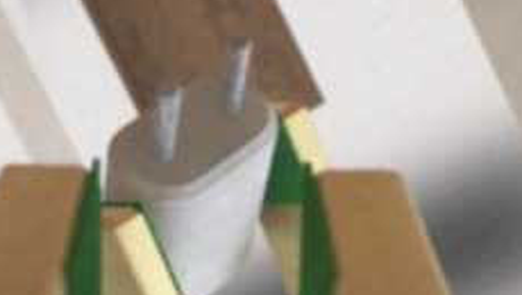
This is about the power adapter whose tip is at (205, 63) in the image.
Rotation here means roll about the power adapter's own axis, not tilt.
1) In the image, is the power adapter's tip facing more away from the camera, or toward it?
Toward
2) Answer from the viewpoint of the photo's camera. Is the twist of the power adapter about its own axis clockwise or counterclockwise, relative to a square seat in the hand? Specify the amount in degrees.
Counterclockwise, 3°
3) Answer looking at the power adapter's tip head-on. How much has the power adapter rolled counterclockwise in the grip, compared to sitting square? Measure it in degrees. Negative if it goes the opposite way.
3
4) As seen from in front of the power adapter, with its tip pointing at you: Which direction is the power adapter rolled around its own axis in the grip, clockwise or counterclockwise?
Counterclockwise
